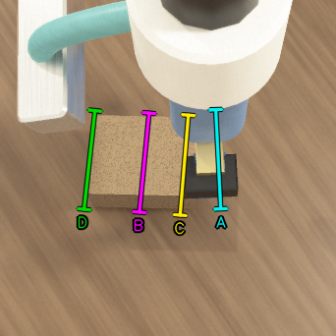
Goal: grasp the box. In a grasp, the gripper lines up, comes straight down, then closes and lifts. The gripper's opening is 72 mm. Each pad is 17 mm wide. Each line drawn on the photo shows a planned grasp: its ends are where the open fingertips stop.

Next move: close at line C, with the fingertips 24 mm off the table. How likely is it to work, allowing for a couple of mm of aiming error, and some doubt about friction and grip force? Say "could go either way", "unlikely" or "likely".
likely
